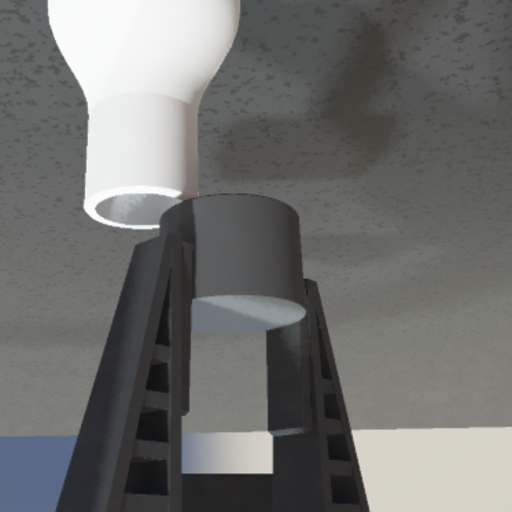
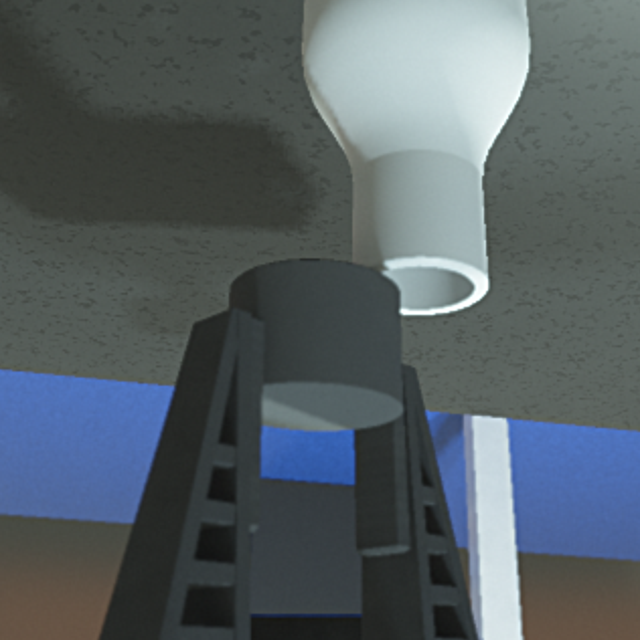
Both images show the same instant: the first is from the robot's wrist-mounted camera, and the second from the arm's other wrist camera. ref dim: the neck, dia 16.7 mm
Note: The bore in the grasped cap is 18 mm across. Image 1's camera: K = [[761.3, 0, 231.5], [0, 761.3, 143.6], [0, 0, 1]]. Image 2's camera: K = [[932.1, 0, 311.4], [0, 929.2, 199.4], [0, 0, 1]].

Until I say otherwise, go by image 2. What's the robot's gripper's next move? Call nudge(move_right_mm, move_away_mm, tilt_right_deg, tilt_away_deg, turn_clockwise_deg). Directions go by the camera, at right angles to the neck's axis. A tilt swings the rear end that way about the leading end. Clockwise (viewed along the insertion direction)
nudge(12.6, 2.1, 0, -1, 0)
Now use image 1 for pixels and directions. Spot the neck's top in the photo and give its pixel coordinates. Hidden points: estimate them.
(142,210)
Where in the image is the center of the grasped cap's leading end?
(229,220)
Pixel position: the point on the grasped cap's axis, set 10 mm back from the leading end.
(231,286)
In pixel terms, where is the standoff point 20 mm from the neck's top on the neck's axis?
(139,348)
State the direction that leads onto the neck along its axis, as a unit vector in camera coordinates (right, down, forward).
[-0.04, -0.90, 0.43]
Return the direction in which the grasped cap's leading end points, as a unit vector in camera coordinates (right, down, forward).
[-0.03, -0.89, 0.46]
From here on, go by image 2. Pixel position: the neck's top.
(419,289)
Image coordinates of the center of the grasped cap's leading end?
(315,292)
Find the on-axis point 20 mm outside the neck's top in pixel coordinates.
(423,453)
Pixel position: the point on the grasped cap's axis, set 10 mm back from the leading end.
(313,372)
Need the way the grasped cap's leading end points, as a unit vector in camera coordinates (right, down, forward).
[0.03, -0.89, 0.46]
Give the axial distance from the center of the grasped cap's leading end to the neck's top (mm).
1.5 mm
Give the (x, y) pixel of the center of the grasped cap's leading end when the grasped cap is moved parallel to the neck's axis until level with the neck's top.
(315,281)
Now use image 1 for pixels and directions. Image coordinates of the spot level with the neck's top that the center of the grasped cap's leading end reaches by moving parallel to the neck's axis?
(228,210)
